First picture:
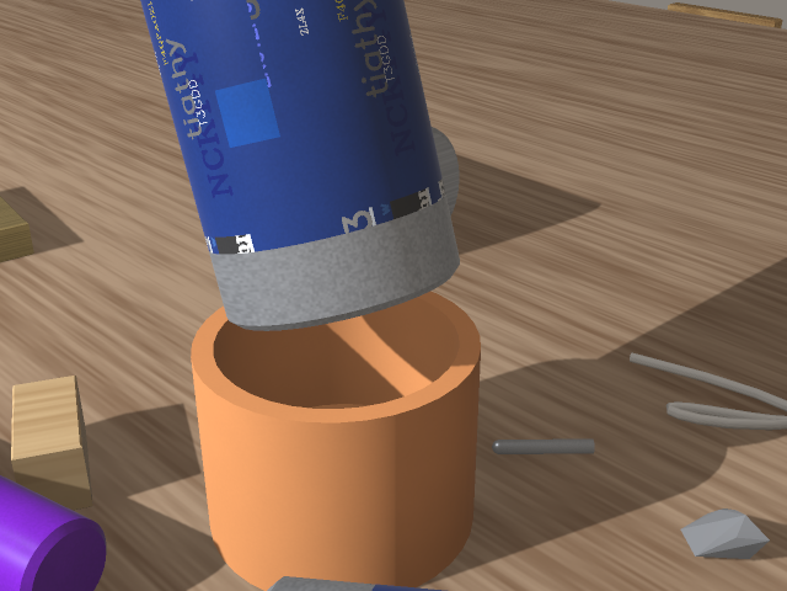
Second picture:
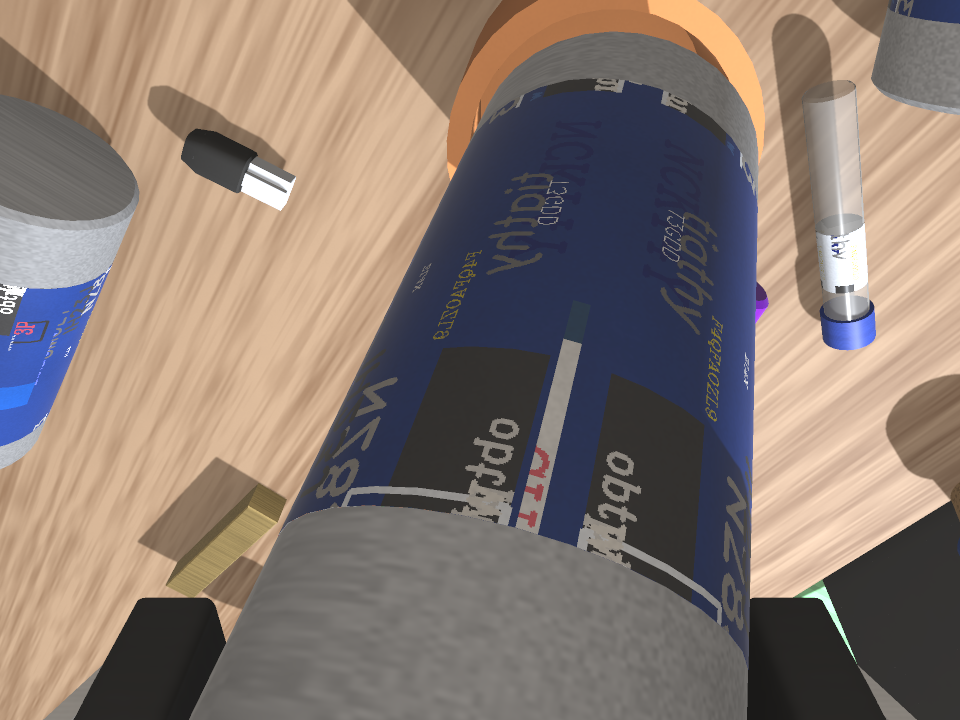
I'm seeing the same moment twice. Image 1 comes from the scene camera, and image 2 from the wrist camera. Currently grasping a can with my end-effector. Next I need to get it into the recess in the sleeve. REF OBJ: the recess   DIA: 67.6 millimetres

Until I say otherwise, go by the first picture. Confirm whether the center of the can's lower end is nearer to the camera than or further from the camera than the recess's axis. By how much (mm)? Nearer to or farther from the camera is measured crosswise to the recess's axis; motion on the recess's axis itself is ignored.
nearer, 1.6 mm
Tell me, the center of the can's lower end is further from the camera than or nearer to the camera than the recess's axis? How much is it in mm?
nearer, 1.6 mm
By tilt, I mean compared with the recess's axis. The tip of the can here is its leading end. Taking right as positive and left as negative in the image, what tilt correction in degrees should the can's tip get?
-12°
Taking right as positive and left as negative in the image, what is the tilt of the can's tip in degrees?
12°
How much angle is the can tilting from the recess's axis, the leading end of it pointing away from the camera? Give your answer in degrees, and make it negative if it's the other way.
-16
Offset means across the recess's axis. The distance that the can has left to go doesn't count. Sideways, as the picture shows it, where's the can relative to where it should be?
Too far right
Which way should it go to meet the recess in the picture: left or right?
Left
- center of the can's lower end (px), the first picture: [345, 293]
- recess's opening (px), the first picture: [336, 339]
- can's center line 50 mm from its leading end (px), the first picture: [300, 108]
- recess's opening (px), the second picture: [601, 157]
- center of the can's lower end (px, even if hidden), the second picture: [611, 165]
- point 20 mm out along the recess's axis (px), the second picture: [608, 185]
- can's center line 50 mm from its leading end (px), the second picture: [573, 318]
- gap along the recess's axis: 15.0 mm
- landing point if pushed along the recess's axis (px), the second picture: [606, 145]
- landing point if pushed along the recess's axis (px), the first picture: [346, 342]
